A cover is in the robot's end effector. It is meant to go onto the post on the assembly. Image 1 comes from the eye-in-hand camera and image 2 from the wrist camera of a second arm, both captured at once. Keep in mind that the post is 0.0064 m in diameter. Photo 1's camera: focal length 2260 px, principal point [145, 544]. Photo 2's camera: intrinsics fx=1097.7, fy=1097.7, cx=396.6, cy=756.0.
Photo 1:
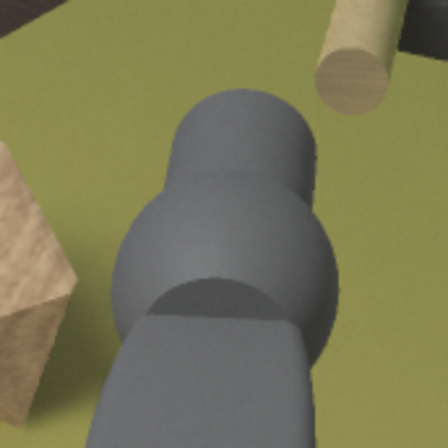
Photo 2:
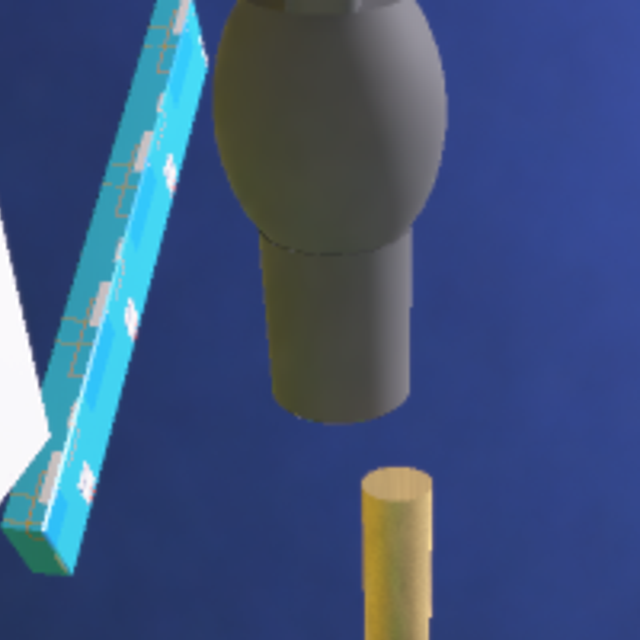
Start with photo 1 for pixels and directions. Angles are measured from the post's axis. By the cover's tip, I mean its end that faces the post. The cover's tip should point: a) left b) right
b

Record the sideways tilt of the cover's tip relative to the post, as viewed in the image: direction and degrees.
Left, 5°

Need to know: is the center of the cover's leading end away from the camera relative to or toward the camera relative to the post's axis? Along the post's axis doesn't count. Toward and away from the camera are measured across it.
Away

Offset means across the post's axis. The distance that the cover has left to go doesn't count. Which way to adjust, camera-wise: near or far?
Near.
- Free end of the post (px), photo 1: [351, 81]
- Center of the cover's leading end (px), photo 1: [244, 153]
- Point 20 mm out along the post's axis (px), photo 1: [323, 193]
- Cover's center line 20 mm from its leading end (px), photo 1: [227, 273]
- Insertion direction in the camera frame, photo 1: [0.18, -0.60, 0.78]
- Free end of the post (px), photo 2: [397, 483]
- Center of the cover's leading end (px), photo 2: [341, 390]
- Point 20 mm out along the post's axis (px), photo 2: [397, 246]
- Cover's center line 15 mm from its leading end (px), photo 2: [334, 220]
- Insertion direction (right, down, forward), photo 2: [0.00, 0.75, 0.66]
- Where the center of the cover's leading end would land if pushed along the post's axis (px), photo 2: [343, 440]
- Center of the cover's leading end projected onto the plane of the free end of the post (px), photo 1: [252, 127]
